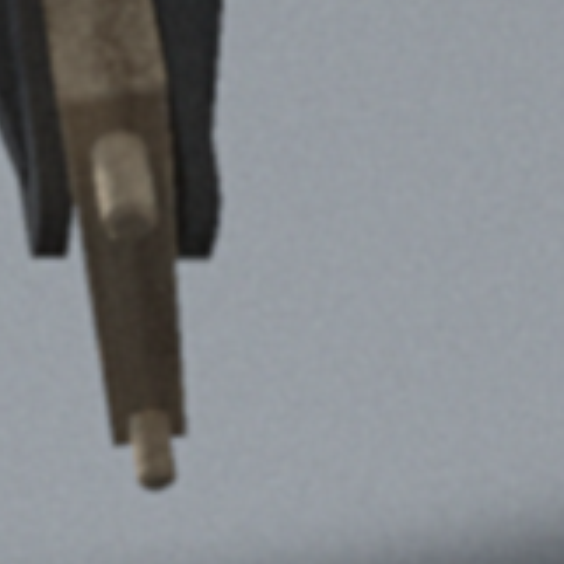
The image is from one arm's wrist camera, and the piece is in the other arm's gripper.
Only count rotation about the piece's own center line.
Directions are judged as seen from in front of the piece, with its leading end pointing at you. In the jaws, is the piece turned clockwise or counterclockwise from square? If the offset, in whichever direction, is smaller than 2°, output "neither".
Counterclockwise
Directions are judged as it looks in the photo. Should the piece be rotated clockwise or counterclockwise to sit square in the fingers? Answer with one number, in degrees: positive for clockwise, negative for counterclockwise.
14
